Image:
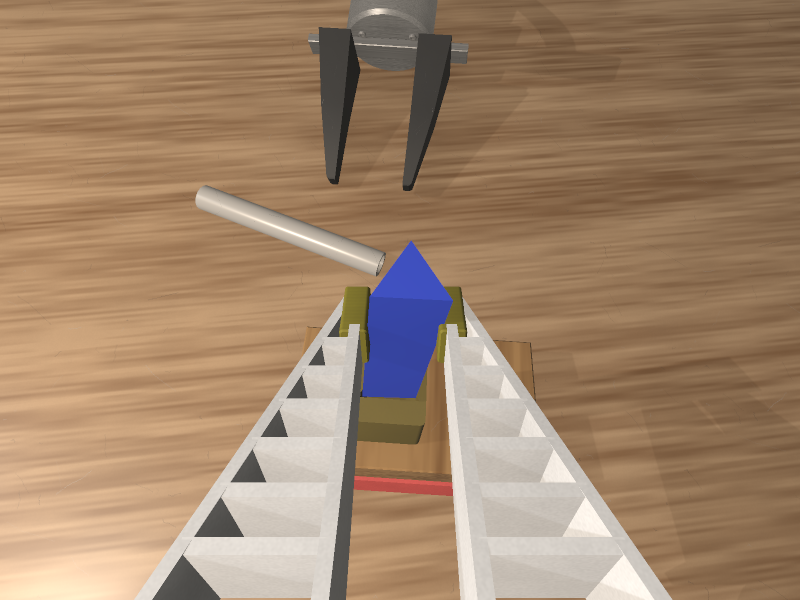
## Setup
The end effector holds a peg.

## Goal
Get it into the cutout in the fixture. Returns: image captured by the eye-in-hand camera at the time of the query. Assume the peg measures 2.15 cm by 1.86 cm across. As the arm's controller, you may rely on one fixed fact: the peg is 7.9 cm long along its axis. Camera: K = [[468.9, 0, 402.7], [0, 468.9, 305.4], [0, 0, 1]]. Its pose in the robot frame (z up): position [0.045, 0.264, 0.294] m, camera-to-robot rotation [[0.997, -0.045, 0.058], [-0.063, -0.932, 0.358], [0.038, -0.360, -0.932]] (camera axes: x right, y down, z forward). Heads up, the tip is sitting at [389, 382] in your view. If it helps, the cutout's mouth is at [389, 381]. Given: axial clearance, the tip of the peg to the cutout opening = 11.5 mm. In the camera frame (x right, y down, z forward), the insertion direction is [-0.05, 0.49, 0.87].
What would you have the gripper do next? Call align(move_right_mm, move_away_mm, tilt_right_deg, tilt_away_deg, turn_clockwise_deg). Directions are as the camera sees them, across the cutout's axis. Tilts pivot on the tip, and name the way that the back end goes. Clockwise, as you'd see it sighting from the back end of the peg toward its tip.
align(0.1, 4.6, -3, 0, 3)
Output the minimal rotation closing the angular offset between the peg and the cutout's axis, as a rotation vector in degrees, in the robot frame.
[0, -3, 0]
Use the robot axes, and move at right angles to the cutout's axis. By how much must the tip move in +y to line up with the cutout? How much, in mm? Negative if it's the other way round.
4.5
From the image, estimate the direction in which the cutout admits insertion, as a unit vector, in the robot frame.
[-0.02, -0.14, -0.99]
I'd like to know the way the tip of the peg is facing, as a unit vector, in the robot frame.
[-0.07, -0.14, -0.99]
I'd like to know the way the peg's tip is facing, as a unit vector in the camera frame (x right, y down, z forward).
[-0.10, 0.49, 0.87]
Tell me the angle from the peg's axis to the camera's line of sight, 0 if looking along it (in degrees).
20
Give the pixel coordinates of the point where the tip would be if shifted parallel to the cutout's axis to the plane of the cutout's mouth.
[388, 392]
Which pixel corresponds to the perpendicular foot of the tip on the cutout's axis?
[390, 372]
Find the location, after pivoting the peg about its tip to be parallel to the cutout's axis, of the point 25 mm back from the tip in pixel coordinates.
[390, 358]
